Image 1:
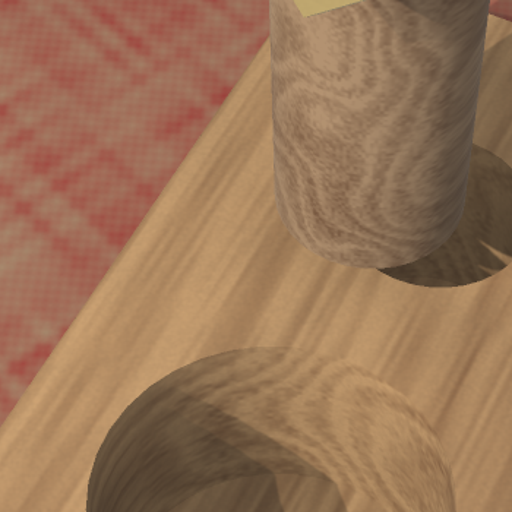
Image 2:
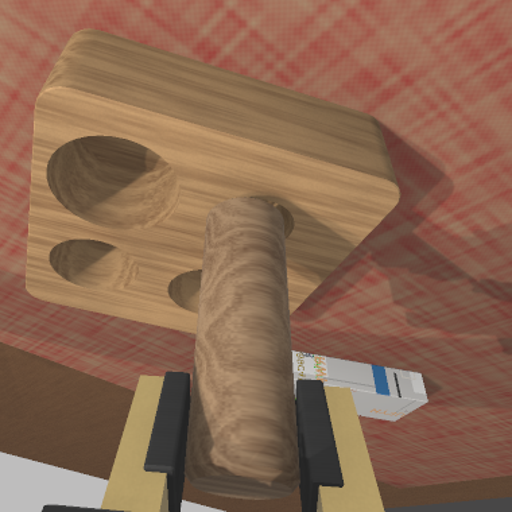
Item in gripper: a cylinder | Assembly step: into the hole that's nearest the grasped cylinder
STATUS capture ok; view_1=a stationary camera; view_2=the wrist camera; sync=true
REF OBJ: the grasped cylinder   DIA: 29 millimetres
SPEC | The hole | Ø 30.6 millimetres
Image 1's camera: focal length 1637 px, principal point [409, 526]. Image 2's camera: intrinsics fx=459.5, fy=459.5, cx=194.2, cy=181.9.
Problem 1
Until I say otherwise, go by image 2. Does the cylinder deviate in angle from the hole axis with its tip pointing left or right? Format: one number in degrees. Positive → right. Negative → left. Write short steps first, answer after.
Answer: Tip at [244, 219]
50 mm back along its center line: [243, 346]
If it were straight, that would be at [243, 346]
The difference has a component of 0.0 px right
At about 3.32 px/mm, that's 0.0 / 3.32 = 0.0 mm
Its back end leans asin(0.0 / 50) = 0° that way
So: 0
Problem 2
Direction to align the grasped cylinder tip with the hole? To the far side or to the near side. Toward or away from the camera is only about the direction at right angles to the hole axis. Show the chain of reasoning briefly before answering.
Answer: Image 2: tip at [244, 219], hole at [255, 224]
Image 1: tip at [369, 201], hole at [436, 209]
Let g be the gap along the axis, d the offset away from image 2's camera, and s the offset to the right in image 2
s ≈ -4.2 mm
In image 2 it looks -2.1 mm out along the axis: 0.78 g + 0.63 d + 0.01 s = -2.1
In image 1 it looks -10.2 mm across the axis (right is positive): 1.0 d - 0.05 s = -10.2
Solving: g = 5.8 mm, d = -10.4 mm
So: Far side
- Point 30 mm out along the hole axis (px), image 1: [450, 71]
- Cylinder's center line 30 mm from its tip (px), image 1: [376, 57]
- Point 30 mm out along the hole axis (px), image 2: [256, 290]
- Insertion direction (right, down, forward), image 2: [0.09, -0.71, 0.69]
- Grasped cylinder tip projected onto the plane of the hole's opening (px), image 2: [244, 207]
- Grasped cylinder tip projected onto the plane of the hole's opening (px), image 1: [368, 226]
